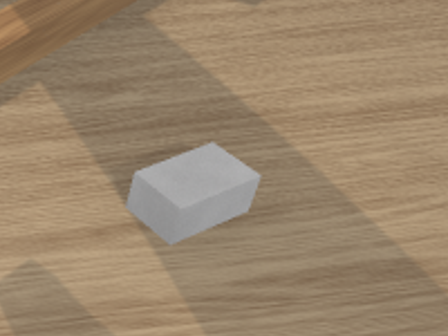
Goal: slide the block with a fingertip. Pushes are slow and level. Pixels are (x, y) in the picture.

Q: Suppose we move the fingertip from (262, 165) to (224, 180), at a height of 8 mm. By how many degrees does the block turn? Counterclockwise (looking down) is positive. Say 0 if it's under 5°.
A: 0
